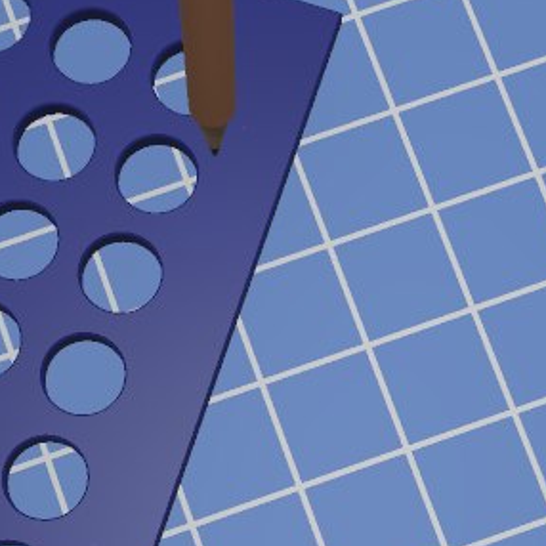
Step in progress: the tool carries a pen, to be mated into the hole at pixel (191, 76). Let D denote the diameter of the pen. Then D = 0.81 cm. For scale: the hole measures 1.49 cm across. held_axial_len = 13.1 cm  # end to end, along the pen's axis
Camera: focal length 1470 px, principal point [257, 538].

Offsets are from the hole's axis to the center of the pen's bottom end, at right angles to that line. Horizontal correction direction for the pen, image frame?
left
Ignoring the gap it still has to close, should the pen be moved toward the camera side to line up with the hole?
No
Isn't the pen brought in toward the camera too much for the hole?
Yes
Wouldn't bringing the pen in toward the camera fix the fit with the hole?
No
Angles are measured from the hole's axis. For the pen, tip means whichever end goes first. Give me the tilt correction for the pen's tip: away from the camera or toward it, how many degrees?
Away from the camera, 3°
